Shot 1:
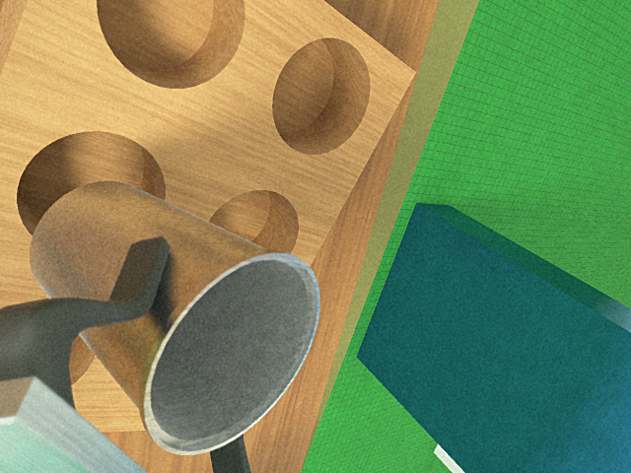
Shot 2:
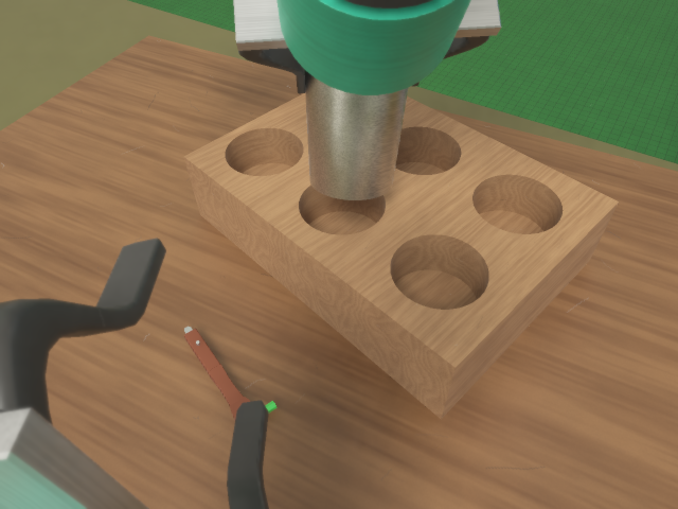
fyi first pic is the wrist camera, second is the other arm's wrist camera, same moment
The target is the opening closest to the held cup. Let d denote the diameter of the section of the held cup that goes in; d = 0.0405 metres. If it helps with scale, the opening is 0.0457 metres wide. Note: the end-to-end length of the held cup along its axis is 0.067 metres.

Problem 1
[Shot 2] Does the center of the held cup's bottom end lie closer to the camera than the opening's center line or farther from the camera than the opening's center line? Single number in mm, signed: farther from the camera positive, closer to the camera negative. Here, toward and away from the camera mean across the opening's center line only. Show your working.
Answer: Shot 2: tip at (351, 181), opening at (342, 203)
Shot 1: tip at (101, 244), opening at (96, 198)
Let g be the gap along the axis, d the offset away from shot 2's camera, and s the offset to the right in shot 2
s ≈ 4.8 mm
In shot 2 it looks 10.9 mm out along the axis: 0.74 g + 0.68 d - 0.01 s = 10.9
In shot 1 it looks -5.3 mm across the axis (right is positive): 1.0 d + 0.01 s = -5.3
Solving: g = 19.7 mm, d = -5.3 mm
Answer: -5.3
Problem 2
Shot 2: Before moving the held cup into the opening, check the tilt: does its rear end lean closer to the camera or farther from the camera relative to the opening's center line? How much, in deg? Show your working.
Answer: If it were straight, the held cup would be seen about 50° from end-on
It's seen about 65° from end-on
Its rear end leans 65 - 50 = 15° farther from the camera, so its tip points closer to the camera
Answer: 15 degrees farther
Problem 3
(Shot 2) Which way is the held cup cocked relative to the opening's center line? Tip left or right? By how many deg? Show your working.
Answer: Tip at (351, 181)
30 mm back along its center line: (354, 121)
If it were straight, that would be at (351, 129)
The difference has a component of 3.5 px right
At about 2.2 px/mm, that's 3.5 / 2.2 = 1.6 mm
Its rear end leans asin(1.6 / 30) = 3° that way, so its tip points left
Answer: 3 degrees left
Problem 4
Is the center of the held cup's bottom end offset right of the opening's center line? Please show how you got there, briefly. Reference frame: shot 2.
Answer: Tip at (351, 181), opening at (342, 203)
Gap along the axis ≈ 19.7 mm
Pushed straight in, it lands at (351, 210)
Its miss has a component of 9.1 px right
Scale that way ≈ 1.92 px/mm
Offset = 9.1 / 1.92 = 4.7 mm
Answer: yes
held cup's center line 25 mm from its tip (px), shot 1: (145, 278)
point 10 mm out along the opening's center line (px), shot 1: (103, 210)
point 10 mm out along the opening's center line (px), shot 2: (341, 189)
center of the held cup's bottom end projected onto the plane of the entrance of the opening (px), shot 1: (87, 216)
